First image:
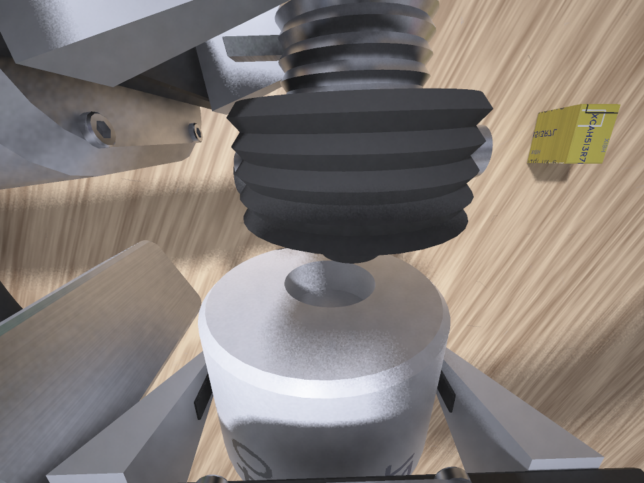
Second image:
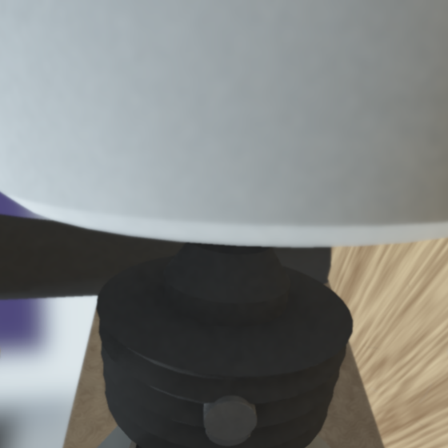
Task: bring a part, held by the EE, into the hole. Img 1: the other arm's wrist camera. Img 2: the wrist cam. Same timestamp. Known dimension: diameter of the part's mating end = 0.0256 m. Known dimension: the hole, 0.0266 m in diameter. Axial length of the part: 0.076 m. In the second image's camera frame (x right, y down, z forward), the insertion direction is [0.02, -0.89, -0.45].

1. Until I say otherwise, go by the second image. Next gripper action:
Swing the part's rear end 3° to the right, pivoting on its tip. Shift the part 5 mm to the right and 4 mm toward the viewer. Then push it straight in.

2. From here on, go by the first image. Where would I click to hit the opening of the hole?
(329, 280)

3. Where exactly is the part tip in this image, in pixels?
(350, 248)

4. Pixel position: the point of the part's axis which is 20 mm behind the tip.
(351, 171)

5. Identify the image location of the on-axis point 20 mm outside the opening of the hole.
(329, 214)

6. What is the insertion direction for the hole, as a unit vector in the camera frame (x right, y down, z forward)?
[0.01, 0.93, 0.37]

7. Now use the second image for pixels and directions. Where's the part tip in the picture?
(230, 241)

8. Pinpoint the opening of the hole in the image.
(262, 180)

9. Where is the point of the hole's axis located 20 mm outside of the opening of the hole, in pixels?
(253, 289)

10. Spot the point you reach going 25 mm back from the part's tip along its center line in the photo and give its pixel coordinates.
(220, 346)

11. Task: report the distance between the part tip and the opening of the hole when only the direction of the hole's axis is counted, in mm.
12

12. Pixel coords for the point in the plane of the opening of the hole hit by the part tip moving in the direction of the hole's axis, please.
(232, 175)

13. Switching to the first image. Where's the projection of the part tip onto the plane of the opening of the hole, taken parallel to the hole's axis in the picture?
(348, 288)

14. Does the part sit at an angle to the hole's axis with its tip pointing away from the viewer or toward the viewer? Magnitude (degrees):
3° away

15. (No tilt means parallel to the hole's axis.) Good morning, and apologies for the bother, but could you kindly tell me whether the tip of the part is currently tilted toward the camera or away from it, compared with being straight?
Away
